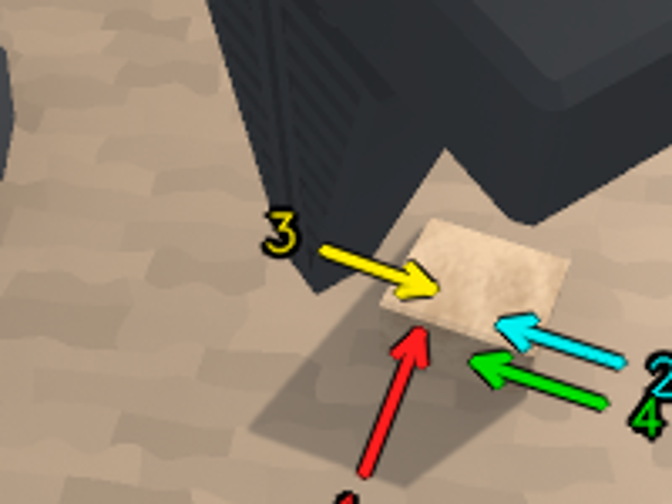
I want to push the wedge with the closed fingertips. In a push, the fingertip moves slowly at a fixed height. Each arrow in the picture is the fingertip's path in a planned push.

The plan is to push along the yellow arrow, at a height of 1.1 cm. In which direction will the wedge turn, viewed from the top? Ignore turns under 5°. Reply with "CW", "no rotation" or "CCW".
no rotation
